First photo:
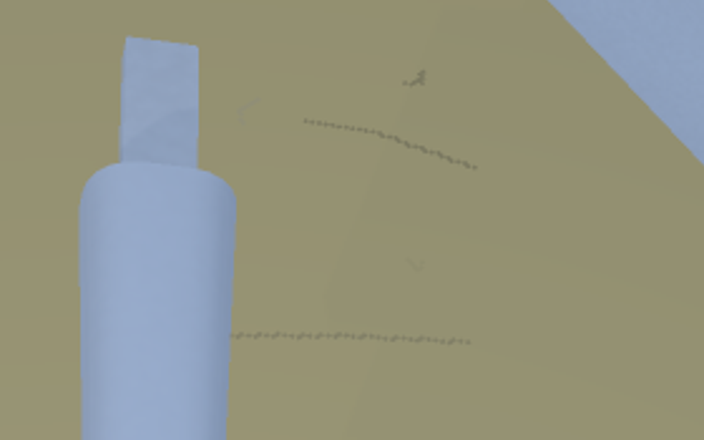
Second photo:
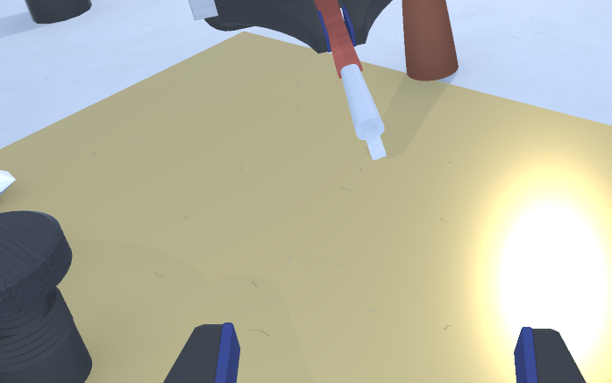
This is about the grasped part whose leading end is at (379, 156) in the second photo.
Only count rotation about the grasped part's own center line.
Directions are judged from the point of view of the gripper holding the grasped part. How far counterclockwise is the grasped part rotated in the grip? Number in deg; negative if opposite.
-8
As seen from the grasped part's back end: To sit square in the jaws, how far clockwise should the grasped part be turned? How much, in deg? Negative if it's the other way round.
-8
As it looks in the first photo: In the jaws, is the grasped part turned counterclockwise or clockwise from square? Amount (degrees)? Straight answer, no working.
8 degrees clockwise
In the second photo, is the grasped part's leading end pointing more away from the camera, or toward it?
toward
